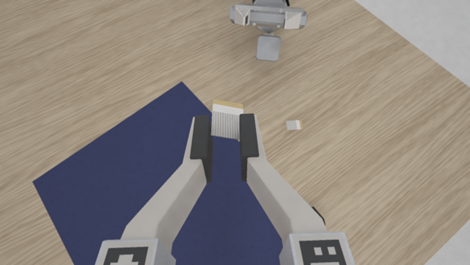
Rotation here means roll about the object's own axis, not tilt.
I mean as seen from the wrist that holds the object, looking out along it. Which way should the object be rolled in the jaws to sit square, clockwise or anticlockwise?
Anticlockwise
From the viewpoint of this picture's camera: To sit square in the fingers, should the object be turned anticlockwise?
Yes
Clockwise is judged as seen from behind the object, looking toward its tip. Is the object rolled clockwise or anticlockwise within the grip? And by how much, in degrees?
Clockwise, 16°
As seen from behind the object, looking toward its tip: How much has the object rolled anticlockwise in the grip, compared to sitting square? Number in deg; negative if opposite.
-16
